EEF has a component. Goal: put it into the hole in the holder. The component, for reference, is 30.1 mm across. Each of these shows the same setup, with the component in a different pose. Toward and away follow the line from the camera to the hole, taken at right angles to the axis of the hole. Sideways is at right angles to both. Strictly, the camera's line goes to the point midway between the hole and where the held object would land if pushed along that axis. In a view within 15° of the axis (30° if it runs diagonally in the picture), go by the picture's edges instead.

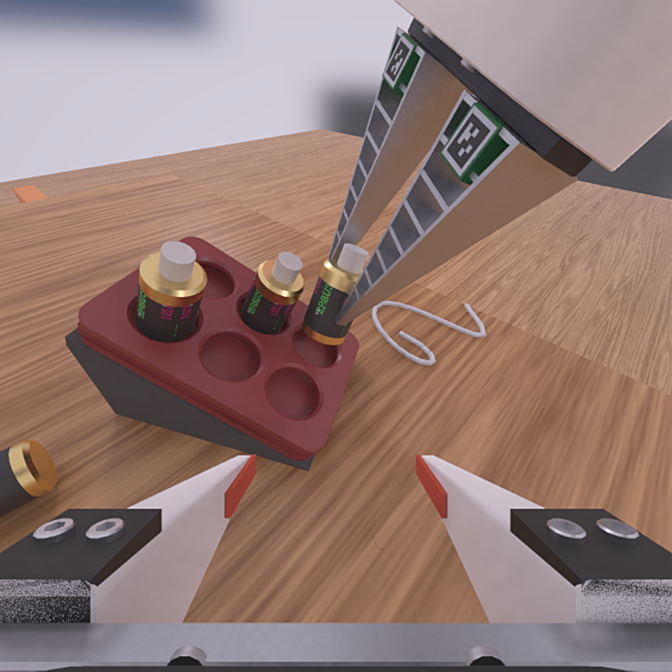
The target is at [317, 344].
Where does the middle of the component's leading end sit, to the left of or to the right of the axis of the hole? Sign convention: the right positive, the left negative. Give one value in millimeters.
-2

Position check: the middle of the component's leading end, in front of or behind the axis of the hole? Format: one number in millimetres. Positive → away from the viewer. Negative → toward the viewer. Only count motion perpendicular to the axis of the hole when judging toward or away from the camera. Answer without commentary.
-2

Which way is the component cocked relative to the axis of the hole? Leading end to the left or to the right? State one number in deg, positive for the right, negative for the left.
13

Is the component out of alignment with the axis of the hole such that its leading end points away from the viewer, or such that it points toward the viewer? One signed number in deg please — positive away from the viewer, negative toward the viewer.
-14

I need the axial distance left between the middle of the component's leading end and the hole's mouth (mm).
12 mm

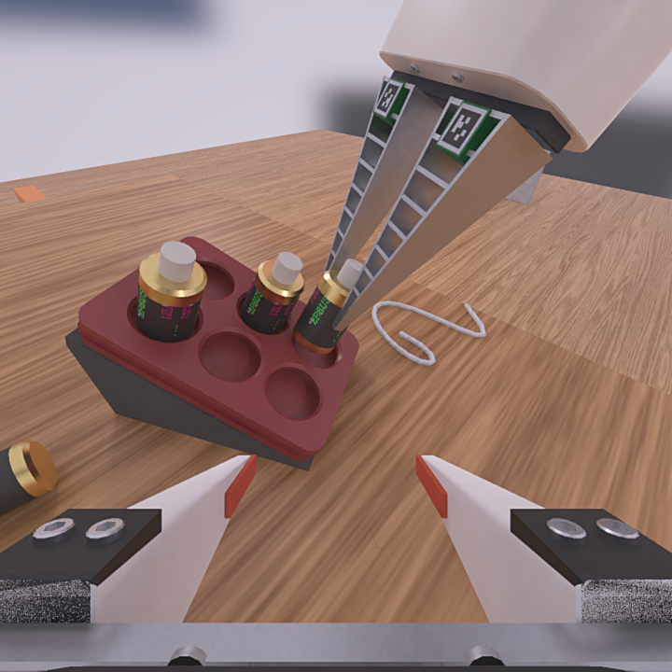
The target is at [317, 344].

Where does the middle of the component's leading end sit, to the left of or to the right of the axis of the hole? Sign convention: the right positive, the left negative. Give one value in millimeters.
-5

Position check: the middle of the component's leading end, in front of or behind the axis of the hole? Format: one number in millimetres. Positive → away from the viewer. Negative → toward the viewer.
-4

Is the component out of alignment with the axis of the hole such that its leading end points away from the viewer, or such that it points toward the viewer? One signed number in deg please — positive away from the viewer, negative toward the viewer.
-13

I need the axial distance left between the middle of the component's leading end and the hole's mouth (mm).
5 mm

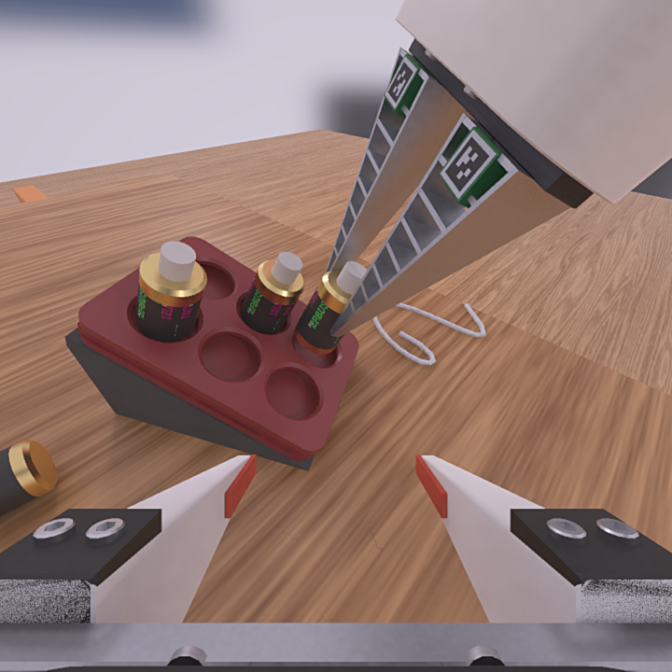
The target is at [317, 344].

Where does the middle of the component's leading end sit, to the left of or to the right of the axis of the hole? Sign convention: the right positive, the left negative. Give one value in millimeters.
-4

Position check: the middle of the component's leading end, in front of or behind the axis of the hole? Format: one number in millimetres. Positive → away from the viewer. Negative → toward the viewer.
-3

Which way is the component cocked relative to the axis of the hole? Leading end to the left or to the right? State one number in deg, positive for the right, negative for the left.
3

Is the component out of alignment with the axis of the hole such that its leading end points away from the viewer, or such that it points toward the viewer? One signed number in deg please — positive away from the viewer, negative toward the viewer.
-4

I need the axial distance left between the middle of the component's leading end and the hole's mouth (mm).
6 mm

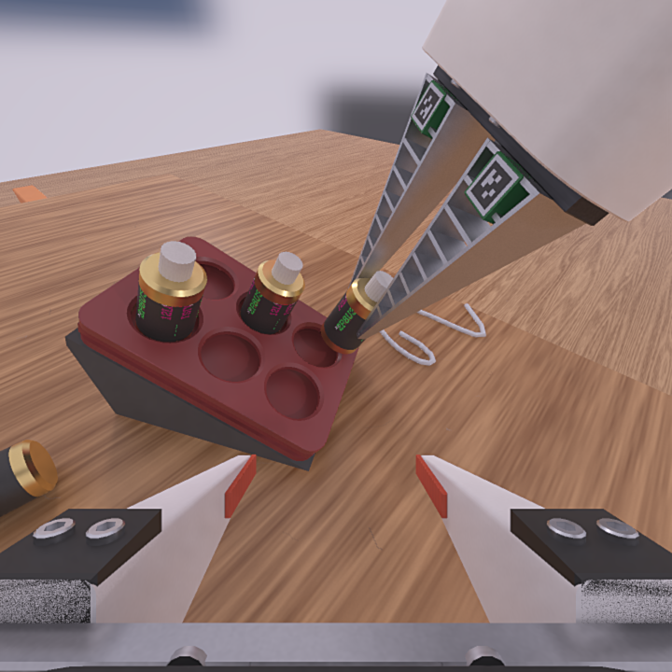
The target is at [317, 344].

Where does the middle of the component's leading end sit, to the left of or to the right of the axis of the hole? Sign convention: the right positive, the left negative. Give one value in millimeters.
8

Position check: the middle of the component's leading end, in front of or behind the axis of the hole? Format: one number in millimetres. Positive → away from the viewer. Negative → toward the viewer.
14

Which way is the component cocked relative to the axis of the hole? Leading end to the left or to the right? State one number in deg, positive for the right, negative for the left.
0

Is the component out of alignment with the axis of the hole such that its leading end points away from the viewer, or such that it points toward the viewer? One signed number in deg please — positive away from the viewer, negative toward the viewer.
0

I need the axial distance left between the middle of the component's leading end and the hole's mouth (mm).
4 mm

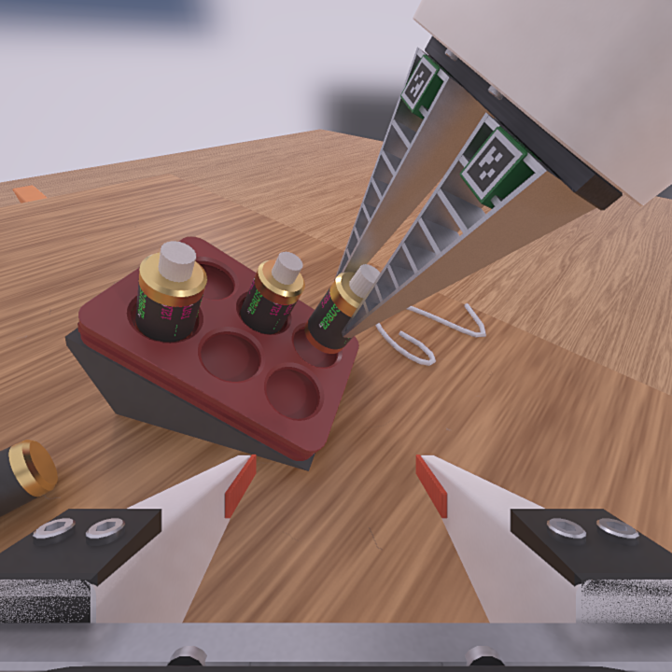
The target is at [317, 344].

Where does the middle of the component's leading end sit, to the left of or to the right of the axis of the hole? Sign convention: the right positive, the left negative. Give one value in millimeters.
0

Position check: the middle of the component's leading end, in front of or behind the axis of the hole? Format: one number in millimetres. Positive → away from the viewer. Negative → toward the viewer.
0

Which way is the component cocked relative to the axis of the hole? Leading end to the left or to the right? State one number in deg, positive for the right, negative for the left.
0

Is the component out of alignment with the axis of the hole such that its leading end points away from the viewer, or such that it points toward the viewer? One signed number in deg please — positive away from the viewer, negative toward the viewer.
0

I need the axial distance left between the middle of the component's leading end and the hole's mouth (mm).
10 mm

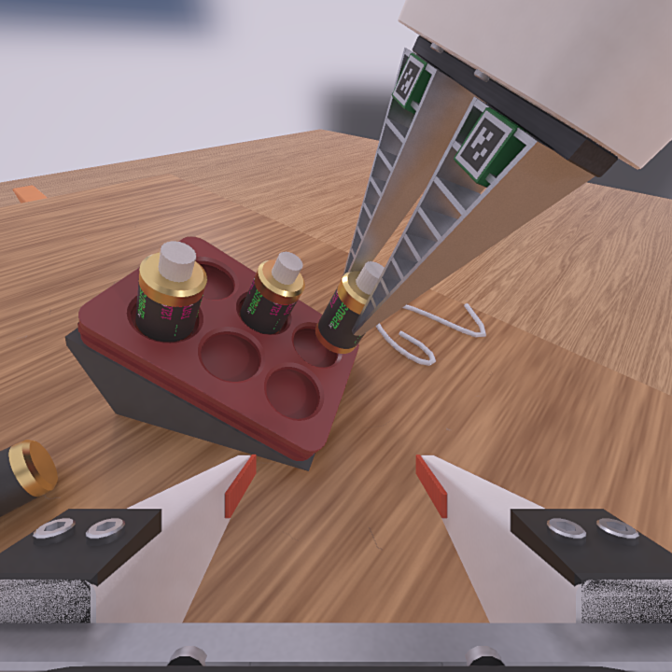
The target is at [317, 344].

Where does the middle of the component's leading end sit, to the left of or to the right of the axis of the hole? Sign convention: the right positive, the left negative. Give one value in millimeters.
6

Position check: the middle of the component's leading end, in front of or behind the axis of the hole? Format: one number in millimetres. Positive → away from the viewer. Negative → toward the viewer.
4

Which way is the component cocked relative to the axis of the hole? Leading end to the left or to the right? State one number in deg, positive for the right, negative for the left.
5

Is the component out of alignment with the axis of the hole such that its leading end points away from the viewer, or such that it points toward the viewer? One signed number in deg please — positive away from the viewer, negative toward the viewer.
0

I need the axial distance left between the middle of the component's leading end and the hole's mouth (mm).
11 mm

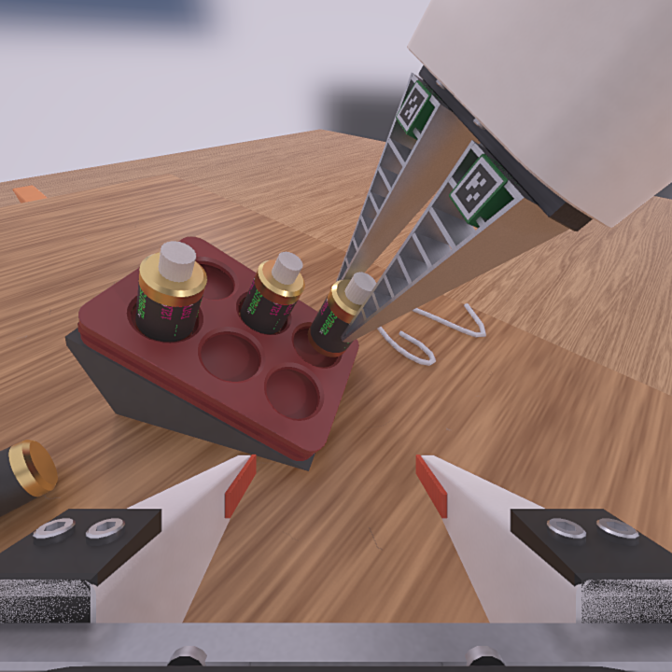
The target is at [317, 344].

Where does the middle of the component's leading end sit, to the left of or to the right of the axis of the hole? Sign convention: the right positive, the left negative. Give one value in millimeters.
3

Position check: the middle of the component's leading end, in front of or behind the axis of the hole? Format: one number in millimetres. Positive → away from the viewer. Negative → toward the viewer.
7

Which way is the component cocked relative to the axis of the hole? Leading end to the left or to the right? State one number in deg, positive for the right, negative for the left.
4

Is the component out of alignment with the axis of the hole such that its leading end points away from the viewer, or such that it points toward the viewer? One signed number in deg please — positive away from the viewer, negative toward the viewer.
3

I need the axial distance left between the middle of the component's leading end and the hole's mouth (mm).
1 mm

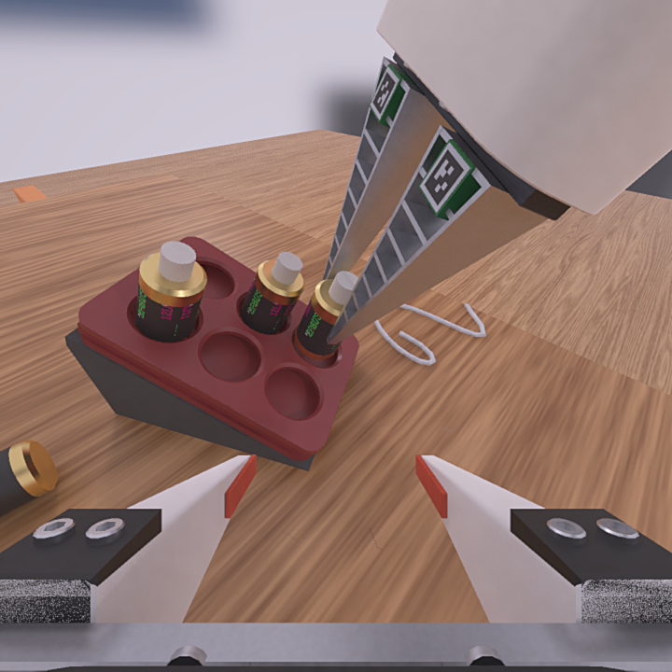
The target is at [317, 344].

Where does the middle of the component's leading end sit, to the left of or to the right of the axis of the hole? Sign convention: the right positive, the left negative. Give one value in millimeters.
-2

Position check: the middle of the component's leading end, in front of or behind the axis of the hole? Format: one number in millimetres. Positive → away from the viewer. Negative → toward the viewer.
-2

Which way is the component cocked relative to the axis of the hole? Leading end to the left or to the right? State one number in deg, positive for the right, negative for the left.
5

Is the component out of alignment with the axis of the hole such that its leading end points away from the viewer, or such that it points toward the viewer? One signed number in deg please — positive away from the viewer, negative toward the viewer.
4

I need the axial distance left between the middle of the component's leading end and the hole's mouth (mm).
2 mm
